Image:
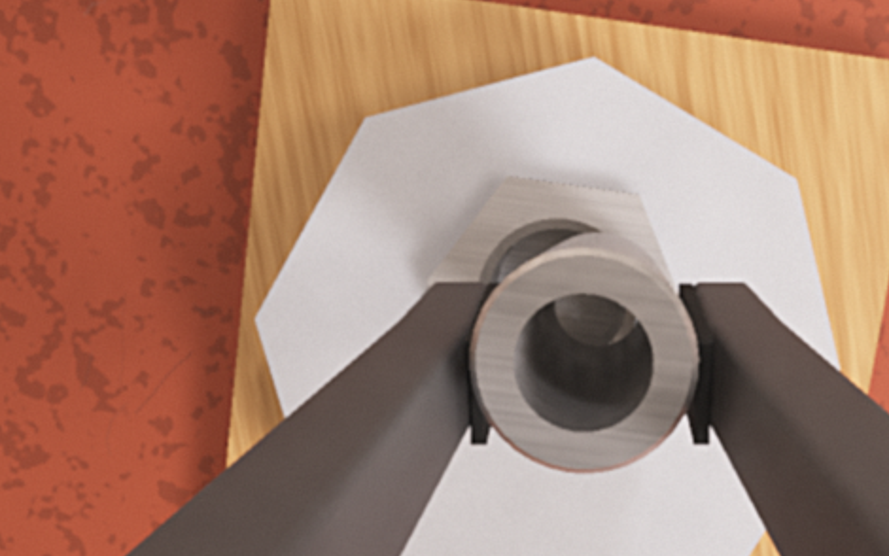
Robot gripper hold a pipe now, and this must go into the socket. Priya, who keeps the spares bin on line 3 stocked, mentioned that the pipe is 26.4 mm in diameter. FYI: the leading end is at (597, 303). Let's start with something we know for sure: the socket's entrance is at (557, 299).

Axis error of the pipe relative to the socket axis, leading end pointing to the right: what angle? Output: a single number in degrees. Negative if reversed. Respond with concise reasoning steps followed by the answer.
Leading end at (597, 303)
50 mm back along its center line: (588, 342)
If it were straight, that would be at (597, 352)
The difference has a component of 9.7 px to the left
At about 7.58 px/mm, that's 9.7 / 7.58 = 1.3 mm
Its back end leans asin(1.3 / 50) = 1° that way, so its leading end points to the right
=> 1

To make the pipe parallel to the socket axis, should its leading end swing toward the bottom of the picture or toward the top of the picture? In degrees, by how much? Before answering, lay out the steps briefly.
Leading end at (597, 303)
50 mm back along its center line: (588, 342)
If it were straight, that would be at (597, 352)
The difference has a component of 9.9 px toward the top of the picture
At about 7.47 px/mm, that's 9.9 / 7.47 = 1.3 mm
Its back end leans asin(1.3 / 50) = 1° that way, so its leading end points toward the bottom of the picture
=> Up, 1°

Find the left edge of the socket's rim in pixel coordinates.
(487, 299)

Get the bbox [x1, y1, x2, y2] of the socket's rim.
[487, 228, 627, 368]

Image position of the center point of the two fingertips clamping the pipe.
(590, 327)

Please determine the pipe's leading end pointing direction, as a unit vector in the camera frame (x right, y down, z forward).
[0.03, -0.10, 0.99]

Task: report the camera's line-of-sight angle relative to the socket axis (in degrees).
8°

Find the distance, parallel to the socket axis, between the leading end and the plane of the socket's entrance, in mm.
Hard to tell when looking along the axis: roughly 0 to 7 mm. A look from the side would help.

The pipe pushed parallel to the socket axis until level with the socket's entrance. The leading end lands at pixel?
(597, 300)

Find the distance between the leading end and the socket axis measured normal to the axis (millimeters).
7.7 mm
